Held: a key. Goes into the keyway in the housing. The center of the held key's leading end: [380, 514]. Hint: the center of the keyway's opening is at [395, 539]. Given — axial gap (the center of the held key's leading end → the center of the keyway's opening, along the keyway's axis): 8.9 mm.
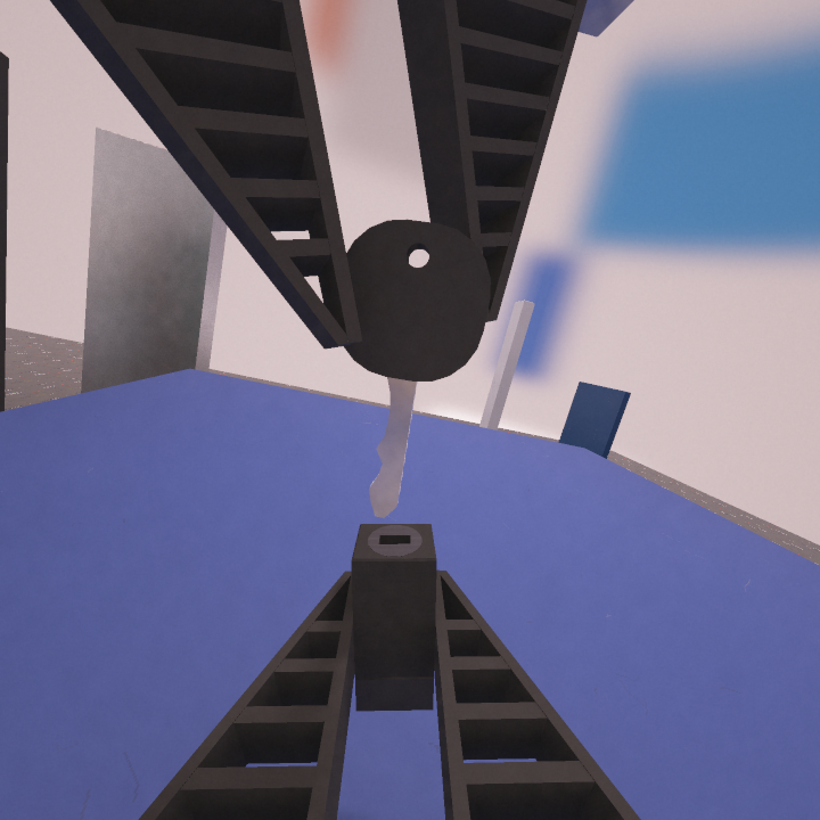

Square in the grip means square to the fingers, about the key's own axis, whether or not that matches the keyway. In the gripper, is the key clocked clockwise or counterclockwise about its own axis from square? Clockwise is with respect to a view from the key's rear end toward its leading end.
clockwise
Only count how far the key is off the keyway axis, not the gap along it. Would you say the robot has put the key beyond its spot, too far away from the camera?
No
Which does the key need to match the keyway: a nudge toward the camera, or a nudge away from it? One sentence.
It needs a nudge away from the camera.
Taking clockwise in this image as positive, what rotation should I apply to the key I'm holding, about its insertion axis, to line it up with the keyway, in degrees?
-7°
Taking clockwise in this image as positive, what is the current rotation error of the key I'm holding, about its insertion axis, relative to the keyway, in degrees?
+7°
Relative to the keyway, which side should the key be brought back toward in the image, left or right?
Right
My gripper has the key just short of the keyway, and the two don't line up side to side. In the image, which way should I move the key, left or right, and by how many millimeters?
Right, 3.0 mm
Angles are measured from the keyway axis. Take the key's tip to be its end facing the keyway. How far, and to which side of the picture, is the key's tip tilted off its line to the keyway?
8° to the left
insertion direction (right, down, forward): [-0.01, 0.98, 0.20]
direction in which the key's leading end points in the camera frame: [-0.15, 0.97, 0.20]
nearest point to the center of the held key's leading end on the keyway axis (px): [394, 503]
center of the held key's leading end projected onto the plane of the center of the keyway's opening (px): [381, 551]
